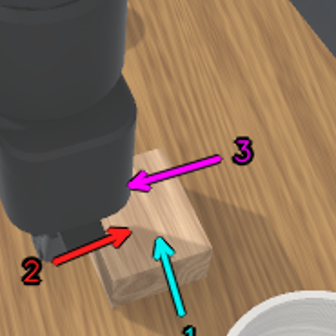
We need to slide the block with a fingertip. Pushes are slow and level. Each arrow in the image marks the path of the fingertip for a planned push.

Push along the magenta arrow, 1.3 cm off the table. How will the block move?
It slides, and turns counterclockwise by about 25° (seen from above).
